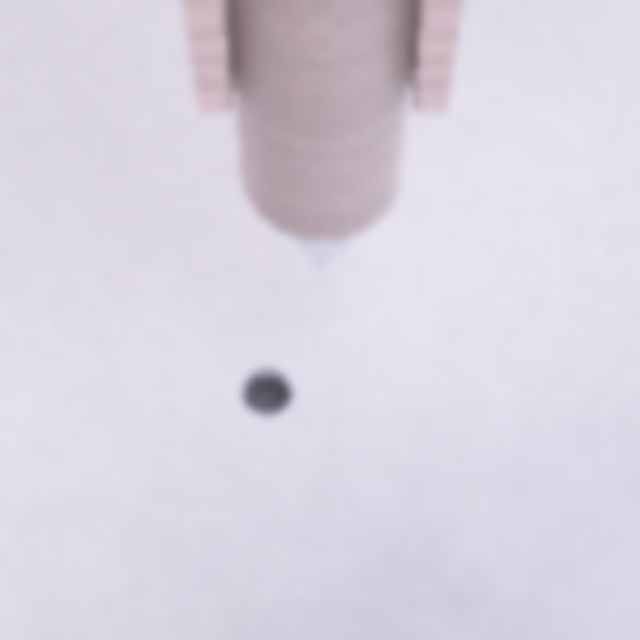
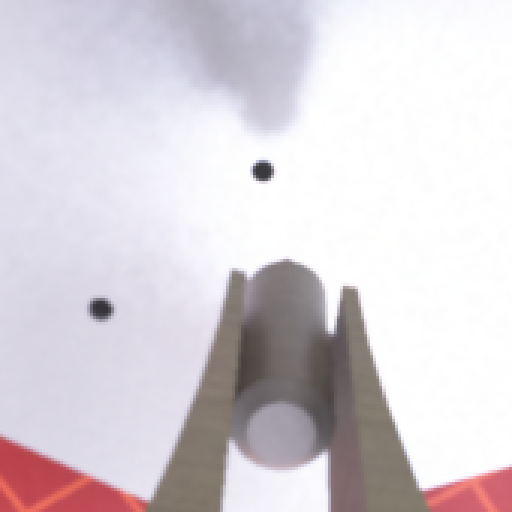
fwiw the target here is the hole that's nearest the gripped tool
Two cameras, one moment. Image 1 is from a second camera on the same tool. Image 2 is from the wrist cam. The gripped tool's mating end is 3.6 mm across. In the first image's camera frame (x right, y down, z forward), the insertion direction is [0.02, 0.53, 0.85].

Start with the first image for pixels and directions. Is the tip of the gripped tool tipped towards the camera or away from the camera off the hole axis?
away

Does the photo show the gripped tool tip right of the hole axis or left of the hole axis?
right

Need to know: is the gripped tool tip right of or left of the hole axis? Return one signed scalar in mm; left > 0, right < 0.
-4.8

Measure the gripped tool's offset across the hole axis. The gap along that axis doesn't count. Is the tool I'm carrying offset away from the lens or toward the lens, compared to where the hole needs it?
It's offset toward the lens.
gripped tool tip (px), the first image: (322, 269)
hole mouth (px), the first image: (267, 391)
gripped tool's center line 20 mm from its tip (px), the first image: (322, 137)
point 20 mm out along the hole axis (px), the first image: (257, 282)
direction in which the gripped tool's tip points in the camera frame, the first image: [0.00, 0.51, 0.86]
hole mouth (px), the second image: (263, 171)
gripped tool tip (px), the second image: (286, 256)
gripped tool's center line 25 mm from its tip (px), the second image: (284, 326)
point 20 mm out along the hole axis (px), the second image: (257, 205)
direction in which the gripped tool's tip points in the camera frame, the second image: [0.04, -0.39, 0.92]
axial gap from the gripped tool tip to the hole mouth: 29.8 mm
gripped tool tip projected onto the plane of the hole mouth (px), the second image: (291, 199)
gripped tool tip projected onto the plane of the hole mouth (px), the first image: (329, 436)

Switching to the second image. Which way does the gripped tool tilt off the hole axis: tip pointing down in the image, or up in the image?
up

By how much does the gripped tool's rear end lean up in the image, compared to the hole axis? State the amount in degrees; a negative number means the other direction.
-2

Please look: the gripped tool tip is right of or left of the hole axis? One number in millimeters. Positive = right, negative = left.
4.5
